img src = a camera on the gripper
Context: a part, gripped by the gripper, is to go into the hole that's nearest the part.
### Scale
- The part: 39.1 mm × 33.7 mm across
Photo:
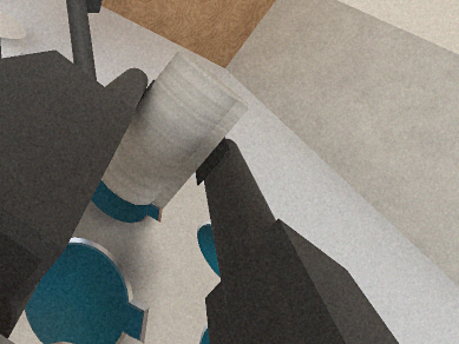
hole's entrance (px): (119, 189)
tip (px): (124, 178)
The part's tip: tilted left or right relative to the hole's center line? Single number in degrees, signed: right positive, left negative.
-3
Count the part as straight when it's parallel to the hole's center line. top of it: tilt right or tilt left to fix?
left
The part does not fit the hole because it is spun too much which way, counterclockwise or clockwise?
clockwise
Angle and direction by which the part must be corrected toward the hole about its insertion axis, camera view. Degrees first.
2° counterclockwise
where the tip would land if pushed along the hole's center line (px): (118, 185)
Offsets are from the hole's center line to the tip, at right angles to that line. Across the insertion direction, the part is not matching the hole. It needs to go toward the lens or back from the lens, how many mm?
Toward the lens, 1.6 mm.
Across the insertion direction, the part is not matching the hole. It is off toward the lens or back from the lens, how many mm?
Back from the lens, 1.6 mm.
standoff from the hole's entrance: 5.2 mm
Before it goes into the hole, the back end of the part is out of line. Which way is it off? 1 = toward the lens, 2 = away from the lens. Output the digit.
2
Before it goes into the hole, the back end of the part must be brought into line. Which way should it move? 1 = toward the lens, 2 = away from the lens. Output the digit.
1
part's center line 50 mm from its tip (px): (191, 95)
